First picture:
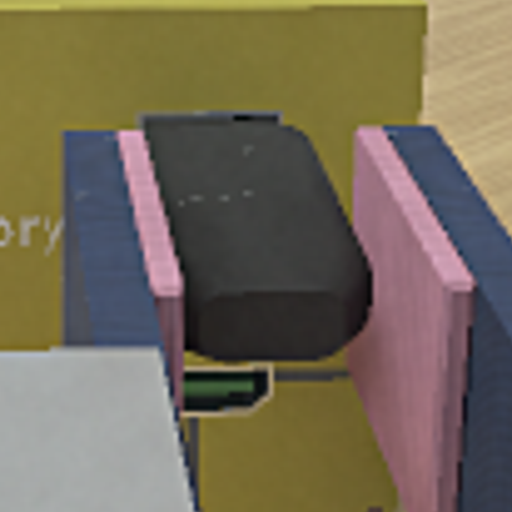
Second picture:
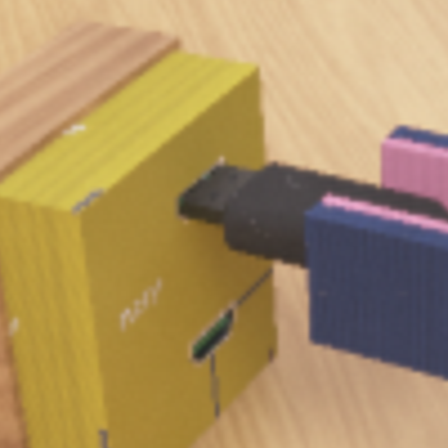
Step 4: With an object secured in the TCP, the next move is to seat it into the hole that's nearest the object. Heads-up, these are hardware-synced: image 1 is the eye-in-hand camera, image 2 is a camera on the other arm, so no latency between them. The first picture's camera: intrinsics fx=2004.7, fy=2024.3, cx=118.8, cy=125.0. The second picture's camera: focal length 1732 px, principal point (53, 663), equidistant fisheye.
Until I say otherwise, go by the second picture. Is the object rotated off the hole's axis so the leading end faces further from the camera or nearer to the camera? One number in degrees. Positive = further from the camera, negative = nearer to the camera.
0

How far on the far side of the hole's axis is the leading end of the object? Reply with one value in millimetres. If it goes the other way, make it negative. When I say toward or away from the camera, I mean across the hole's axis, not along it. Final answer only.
0.0

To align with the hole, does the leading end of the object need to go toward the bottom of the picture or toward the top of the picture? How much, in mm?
0.0 mm

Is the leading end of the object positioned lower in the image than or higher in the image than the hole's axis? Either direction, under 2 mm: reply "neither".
neither

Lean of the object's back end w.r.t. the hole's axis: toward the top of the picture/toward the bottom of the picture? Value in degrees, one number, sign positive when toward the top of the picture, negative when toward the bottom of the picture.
-1
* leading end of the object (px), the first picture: (209, 139)
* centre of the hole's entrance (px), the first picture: (209, 138)
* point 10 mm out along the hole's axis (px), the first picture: (221, 172)
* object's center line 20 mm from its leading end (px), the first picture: (234, 213)
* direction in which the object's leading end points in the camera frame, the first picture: [-0.07, -0.34, 0.94]
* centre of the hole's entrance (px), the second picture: (201, 193)
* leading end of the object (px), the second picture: (202, 193)
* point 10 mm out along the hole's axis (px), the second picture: (254, 204)
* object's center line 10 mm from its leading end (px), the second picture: (255, 205)
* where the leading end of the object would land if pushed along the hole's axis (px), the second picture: (201, 193)
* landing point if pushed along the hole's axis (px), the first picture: (209, 139)
